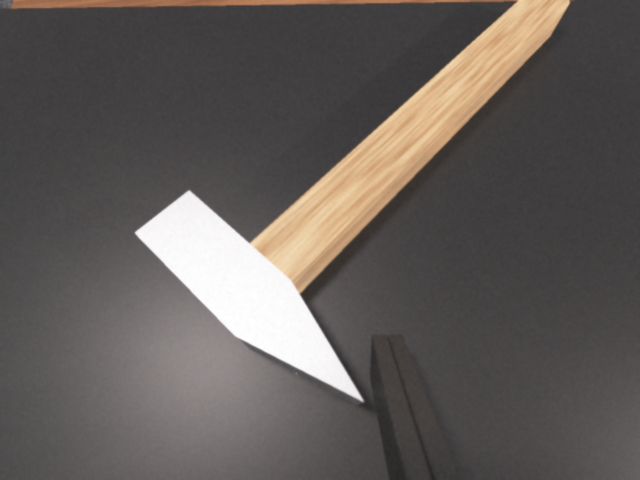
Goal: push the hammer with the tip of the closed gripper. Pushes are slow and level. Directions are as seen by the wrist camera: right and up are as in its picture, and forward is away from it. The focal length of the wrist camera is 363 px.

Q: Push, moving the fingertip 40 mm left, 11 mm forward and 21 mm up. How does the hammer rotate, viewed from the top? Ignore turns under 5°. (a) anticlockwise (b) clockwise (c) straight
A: b

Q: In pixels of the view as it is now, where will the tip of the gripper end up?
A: [247, 274]

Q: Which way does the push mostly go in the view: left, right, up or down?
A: left
